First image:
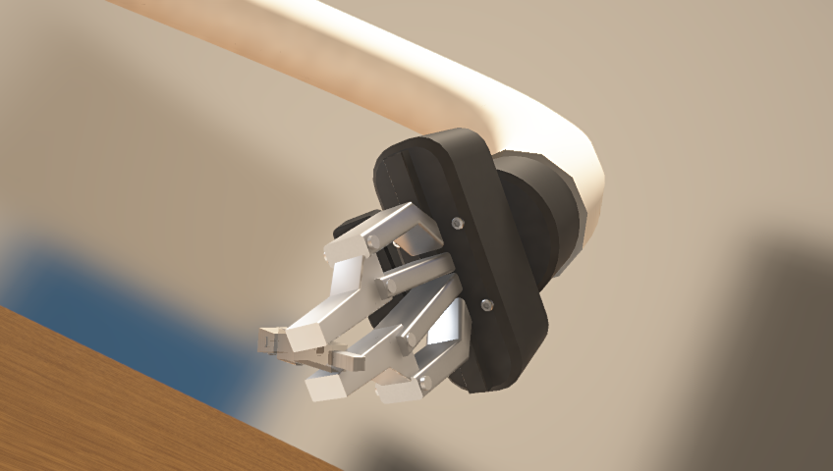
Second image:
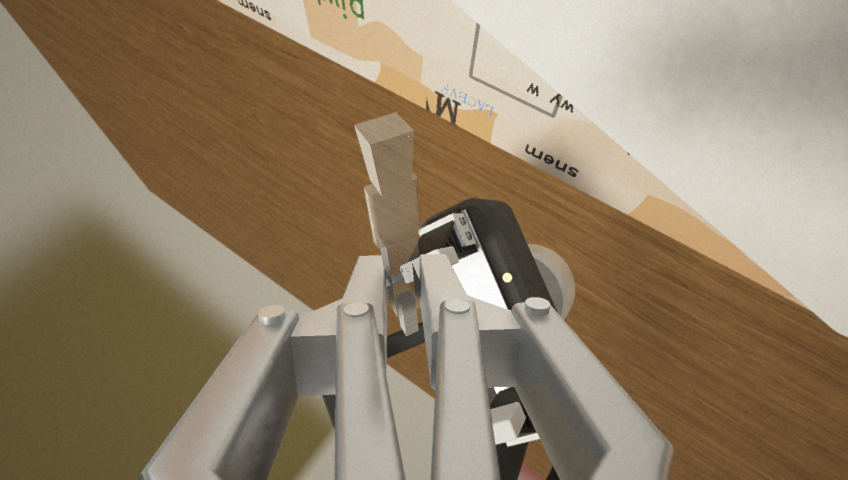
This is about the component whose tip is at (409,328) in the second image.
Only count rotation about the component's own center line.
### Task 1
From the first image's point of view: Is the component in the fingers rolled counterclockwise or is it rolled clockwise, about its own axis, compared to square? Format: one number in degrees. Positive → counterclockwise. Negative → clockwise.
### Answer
-24
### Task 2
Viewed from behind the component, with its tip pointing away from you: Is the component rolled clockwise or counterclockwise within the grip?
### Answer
counterclockwise
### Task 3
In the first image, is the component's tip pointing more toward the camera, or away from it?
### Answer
toward
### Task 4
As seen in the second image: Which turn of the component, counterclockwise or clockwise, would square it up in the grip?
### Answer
clockwise
